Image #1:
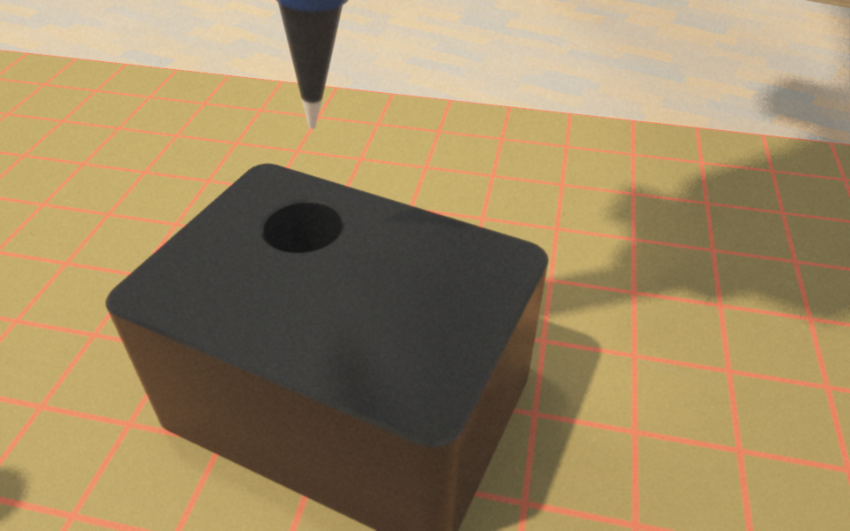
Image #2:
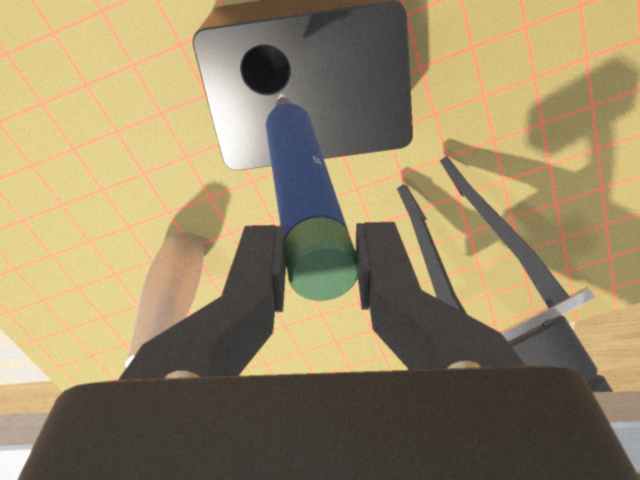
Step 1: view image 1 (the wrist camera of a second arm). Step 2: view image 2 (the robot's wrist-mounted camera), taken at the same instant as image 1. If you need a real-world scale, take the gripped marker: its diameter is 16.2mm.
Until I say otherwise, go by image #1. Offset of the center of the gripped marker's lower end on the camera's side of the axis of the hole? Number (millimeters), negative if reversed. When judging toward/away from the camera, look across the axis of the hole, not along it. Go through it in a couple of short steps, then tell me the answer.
Image #1: leading end at (312, 126), hole at (302, 225)
Image #2: leading end at (281, 96), hole at (265, 70)
Let g be the gap along the axis, d the offset away from image #1's camera, and s the offset to the right in image #1
s ≈ 5.9 mm
In image #1 it looks 22.6 mm out along the axis: 0.77 g + 0.63 d - 0.01 s = 22.6
In image #2 it looks 8.4 mm across the axis (right is positive): -0.88 d + 0.47 s = 8.4
Solving: g = 34.7 mm, d = -6.4 mm
Answer: 6.4
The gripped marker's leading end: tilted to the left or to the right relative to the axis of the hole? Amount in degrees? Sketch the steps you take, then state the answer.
Leading end at (312, 126)
30 mm back along its center line: (310, 6)
If it were straight, that would be at (296, 1)
The difference has a component of 13.2 px to the right
At about 4.9 px/mm, that's 13.2 / 4.9 = 2.7 mm
Its rear end leans asin(2.7 / 30) = 5° that way, so its leading end points to the left
Answer: left, 5°
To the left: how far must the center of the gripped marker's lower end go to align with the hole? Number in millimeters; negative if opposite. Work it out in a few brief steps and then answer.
Leading end at (312, 126), hole at (302, 225)
Gap along the axis ≈ 34.5 mm
Pushed straight in, it lands at (326, 237)
Its miss has a component of 21.6 px to the right
Scale that way ≈ 3.69 px/mm
Offset = 21.6 / 3.69 = 5.9 mm
Answer: 5.9
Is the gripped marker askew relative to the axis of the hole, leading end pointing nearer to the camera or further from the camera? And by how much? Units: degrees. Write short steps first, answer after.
Leading end at (312, 126)
30 mm back along its center line: (310, 6)
If it were straight, that would be at (296, 1)
The difference has a component of 4.8 px nearer to the camera
At about 1.99 px/mm, that's 4.8 / 1.99 = 2.4 mm
Its rear end leans asin(2.4 / 30) = 5° that way, so its leading end points further from the camera
Answer: further, 5°
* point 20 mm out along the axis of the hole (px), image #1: (293, 165)
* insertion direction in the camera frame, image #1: [0.00, 0.72, 0.69]
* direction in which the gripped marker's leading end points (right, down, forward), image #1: [-0.11, 0.68, 0.73]
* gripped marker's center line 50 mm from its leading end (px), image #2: (293, 144)
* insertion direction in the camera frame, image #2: [-0.04, -0.55, 0.83]
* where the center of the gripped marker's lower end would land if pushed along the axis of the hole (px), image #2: (284, 71)
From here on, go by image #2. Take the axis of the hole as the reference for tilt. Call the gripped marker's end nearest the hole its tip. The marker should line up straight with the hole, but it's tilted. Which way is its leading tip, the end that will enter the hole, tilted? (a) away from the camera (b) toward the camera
a
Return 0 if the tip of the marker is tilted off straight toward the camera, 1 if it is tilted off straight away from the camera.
1
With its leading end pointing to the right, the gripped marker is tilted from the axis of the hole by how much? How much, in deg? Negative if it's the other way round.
-7
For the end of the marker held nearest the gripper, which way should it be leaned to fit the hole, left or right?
left
